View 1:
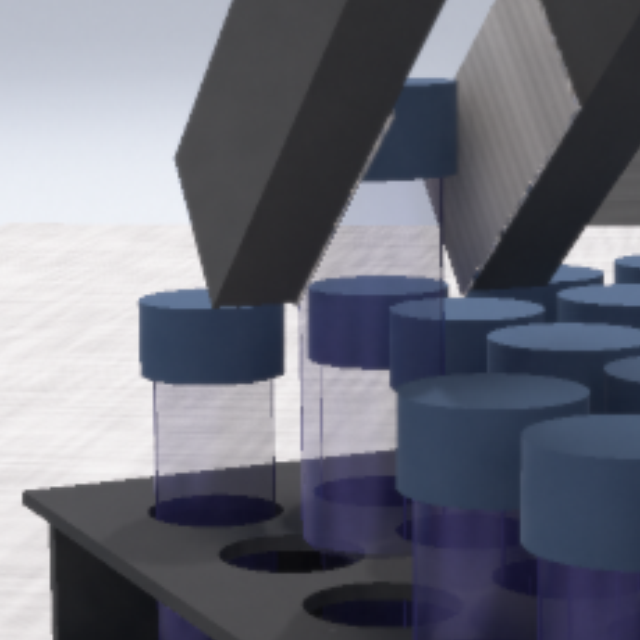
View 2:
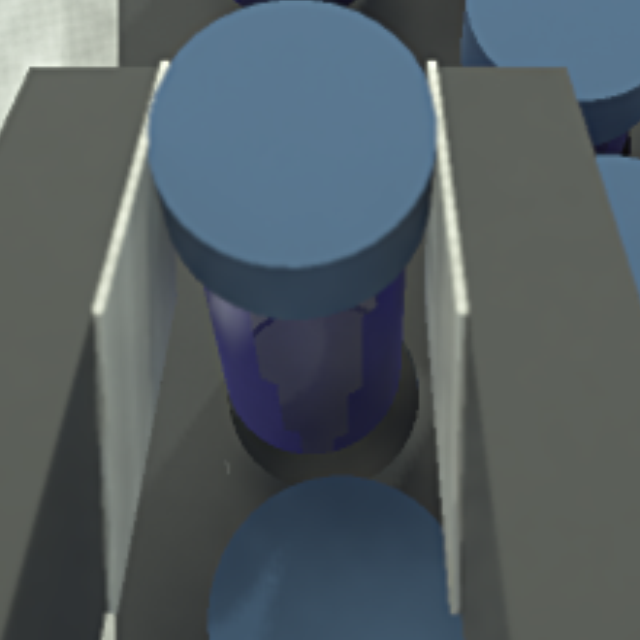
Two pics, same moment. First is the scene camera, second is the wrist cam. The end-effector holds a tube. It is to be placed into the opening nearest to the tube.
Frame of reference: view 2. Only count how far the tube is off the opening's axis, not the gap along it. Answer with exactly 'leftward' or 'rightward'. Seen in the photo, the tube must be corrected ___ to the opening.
rightward
